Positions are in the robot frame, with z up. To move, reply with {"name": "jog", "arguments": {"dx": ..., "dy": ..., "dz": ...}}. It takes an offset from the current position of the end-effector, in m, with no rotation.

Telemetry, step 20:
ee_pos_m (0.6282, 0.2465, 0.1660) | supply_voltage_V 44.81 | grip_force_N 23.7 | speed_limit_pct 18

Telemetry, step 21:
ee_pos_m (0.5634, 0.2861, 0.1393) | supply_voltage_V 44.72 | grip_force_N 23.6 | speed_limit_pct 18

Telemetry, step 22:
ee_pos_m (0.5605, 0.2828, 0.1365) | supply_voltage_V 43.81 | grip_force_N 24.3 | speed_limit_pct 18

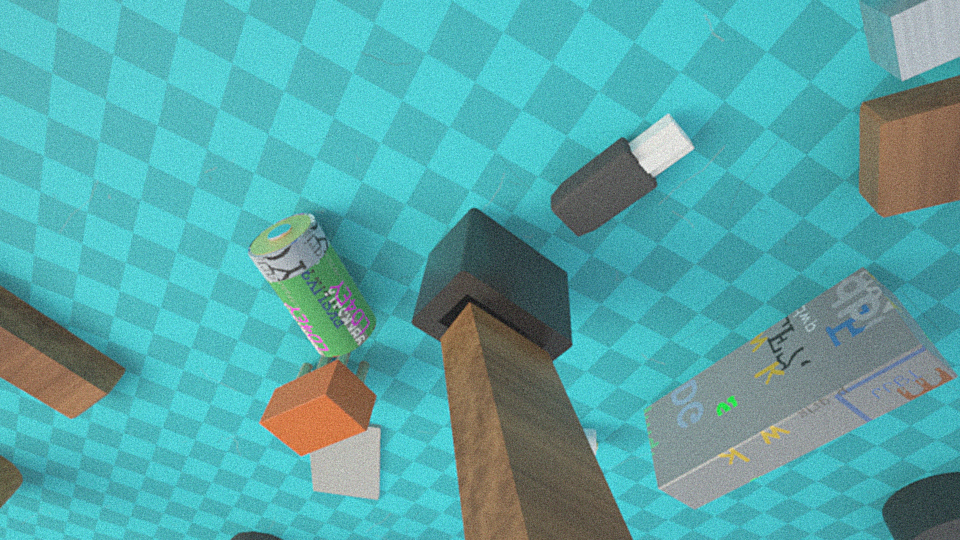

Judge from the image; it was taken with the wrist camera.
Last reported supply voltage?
43.81 V
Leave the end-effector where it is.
{"name": "jog", "arguments": {"dx": 0.0000, "dy": 0.0000, "dz": 0.0000}}
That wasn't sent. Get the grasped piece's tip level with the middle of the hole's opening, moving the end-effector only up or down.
{"name": "jog", "arguments": {"dx": 0.0000, "dy": 0.0000, "dz": -0.0041}}
